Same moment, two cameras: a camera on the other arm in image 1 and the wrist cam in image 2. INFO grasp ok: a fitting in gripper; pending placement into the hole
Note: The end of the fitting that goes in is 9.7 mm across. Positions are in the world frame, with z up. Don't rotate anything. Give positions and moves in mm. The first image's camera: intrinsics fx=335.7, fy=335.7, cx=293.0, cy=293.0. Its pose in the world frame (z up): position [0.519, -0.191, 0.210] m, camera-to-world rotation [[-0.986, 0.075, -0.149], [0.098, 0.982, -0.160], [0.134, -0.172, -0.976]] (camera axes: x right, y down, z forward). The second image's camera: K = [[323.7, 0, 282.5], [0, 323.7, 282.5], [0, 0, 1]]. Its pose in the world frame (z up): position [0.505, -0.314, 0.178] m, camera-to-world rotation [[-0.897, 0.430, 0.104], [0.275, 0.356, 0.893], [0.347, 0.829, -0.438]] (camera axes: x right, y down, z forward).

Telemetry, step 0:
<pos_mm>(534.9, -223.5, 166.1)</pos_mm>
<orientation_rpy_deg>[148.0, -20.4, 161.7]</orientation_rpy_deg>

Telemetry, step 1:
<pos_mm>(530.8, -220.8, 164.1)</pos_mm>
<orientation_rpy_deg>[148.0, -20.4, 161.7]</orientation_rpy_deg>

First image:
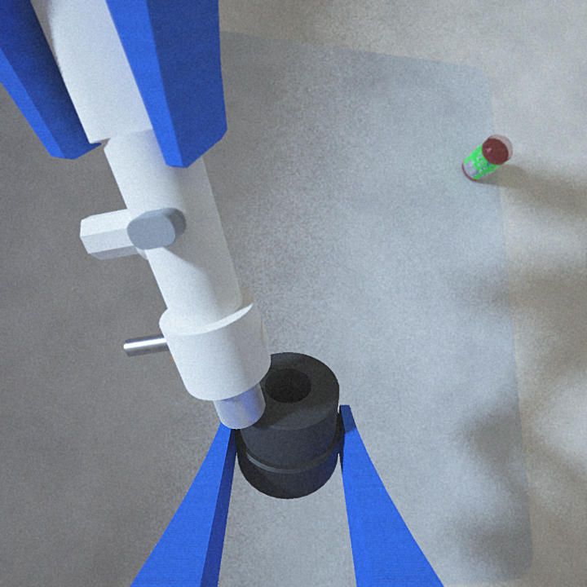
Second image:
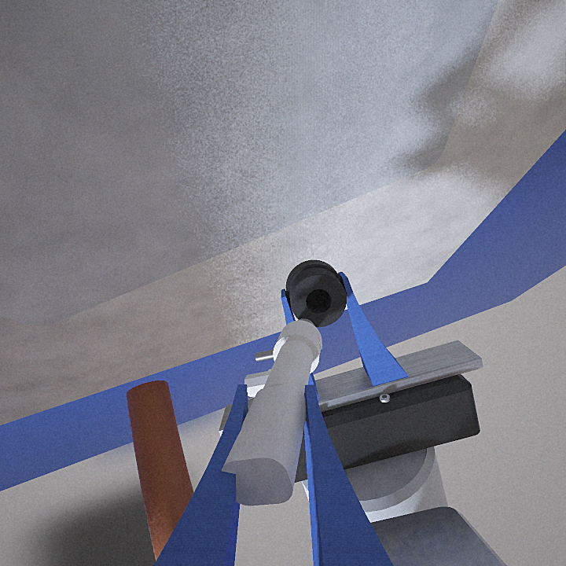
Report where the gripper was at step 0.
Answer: (534.9, -223.5, 166.1)
